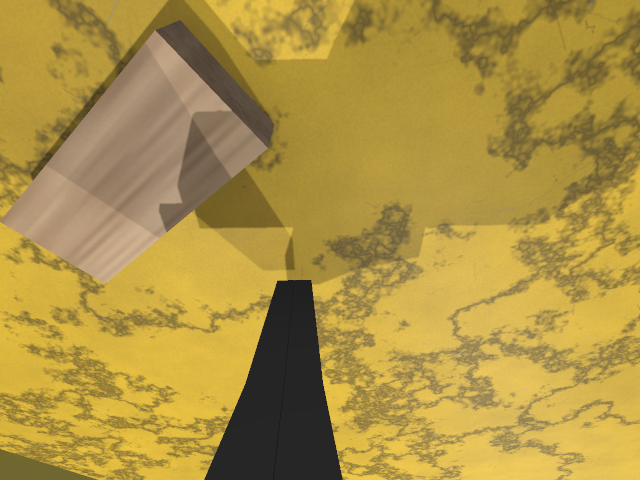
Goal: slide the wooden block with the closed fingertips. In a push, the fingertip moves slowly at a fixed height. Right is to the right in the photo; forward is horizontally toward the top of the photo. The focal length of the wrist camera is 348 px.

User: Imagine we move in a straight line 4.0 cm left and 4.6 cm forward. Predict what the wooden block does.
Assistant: It slides along with almost no turn.

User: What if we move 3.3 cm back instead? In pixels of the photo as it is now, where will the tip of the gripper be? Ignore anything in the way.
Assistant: (298, 343)
